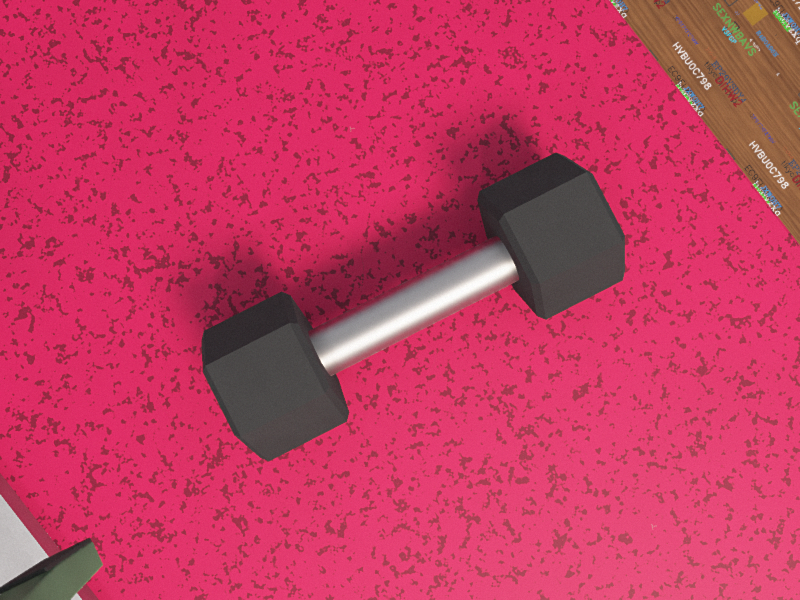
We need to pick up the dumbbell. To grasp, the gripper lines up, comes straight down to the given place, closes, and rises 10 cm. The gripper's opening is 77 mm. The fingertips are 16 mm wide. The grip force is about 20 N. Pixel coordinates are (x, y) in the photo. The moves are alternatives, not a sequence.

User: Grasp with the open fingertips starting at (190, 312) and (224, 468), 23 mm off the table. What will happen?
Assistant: It slips out as the fingers close.

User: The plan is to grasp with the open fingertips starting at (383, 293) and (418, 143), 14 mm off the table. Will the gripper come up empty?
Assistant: Yes.
